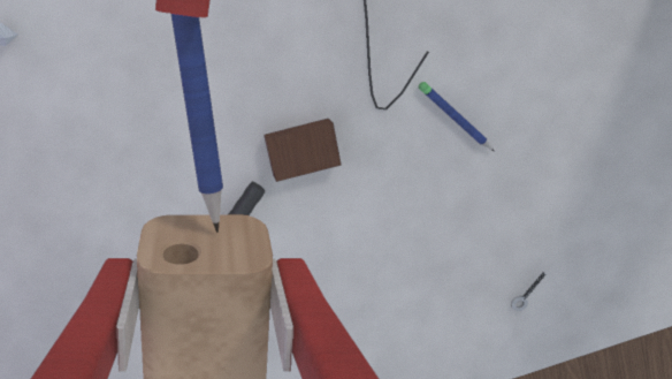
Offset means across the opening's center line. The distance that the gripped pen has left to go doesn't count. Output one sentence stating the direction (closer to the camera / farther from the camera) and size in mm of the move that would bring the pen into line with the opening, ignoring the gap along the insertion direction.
Move it 7.6 mm closer to the camera.
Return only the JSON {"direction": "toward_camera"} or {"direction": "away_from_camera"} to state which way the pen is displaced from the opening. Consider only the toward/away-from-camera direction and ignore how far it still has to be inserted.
{"direction": "away_from_camera"}
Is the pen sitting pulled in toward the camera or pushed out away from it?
Pushed out away from the camera, 7.6 mm.
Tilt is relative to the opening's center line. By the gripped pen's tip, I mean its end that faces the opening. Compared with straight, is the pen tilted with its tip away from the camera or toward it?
It's tilted with its tip toward the camera.
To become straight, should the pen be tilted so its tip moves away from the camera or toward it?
It should be tilted so its tip moves away from the camera.
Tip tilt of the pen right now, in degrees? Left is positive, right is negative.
-8°
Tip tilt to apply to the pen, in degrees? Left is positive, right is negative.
+8°
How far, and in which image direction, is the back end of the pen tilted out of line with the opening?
8° to the left
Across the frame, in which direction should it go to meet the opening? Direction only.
left
